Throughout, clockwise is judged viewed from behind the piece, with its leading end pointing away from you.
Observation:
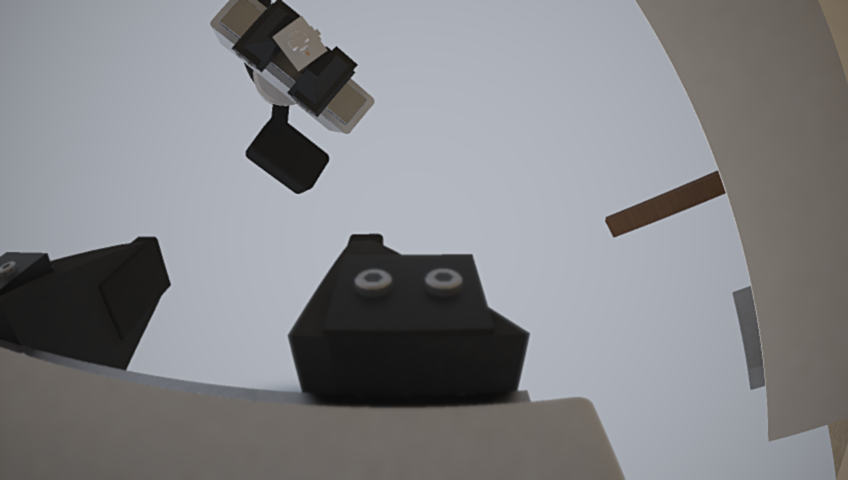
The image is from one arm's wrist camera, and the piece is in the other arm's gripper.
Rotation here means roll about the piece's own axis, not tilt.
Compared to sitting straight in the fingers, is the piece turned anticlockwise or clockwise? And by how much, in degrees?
Anticlockwise, 13 degrees
